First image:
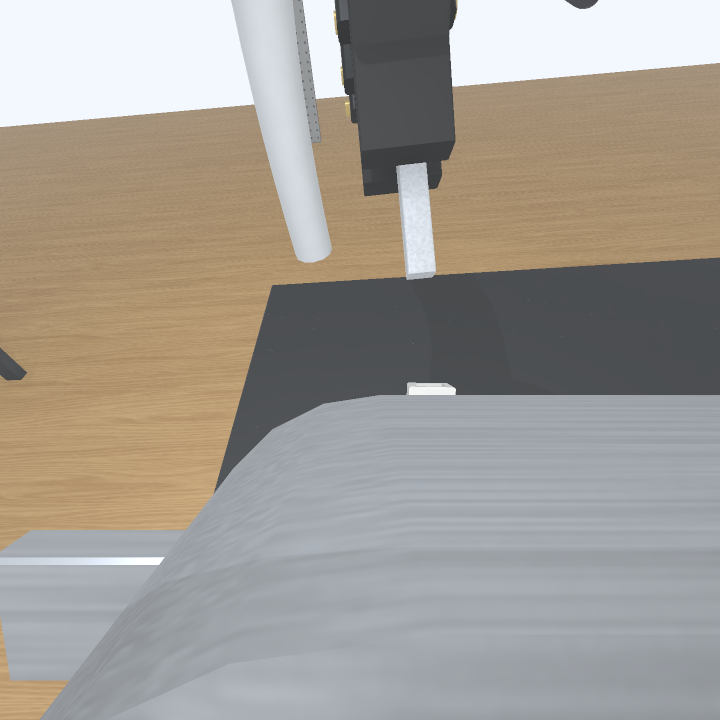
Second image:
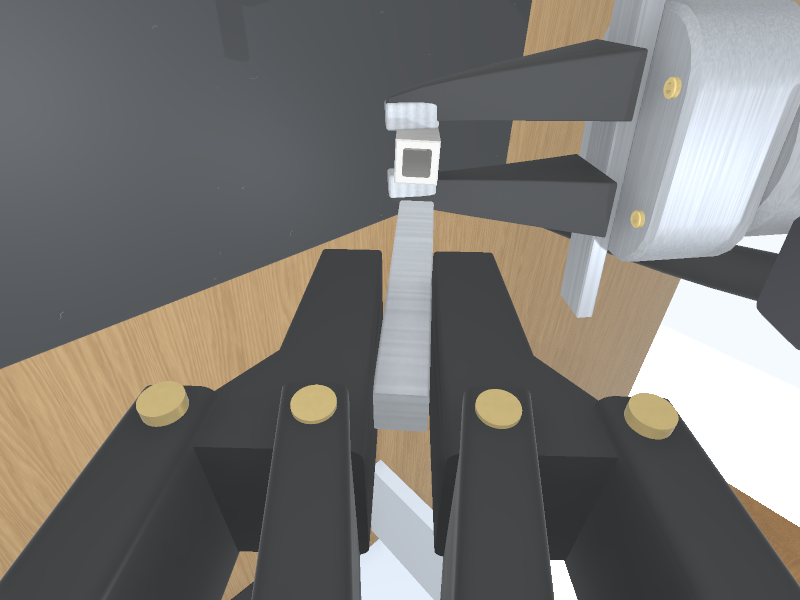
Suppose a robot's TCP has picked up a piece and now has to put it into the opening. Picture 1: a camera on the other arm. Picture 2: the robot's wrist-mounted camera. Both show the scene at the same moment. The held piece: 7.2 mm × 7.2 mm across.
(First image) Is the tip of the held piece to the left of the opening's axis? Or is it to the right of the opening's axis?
Left
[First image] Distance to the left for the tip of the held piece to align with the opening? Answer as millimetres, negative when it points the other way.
-3
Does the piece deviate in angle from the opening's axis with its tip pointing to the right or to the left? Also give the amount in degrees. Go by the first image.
Right, 6°
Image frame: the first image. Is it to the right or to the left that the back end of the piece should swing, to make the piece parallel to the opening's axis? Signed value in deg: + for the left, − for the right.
-6
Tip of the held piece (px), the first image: (420, 275)
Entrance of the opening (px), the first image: (429, 384)
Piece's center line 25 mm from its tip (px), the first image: (412, 182)
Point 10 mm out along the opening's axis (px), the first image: (430, 347)
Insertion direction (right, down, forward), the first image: [-0.01, 1.00, 0.04]
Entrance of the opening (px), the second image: (416, 163)
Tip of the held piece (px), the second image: (416, 216)
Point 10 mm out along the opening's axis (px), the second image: (416, 175)
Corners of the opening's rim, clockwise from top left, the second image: (403, 147), (432, 149), (429, 178), (401, 176)
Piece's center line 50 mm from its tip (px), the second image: (401, 396)
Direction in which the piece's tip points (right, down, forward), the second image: [0.07, -0.62, 0.78]
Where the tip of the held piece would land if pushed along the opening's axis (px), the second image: (415, 173)
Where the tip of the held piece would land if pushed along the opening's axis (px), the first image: (419, 384)
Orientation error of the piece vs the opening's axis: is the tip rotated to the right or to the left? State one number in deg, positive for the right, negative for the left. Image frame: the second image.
3
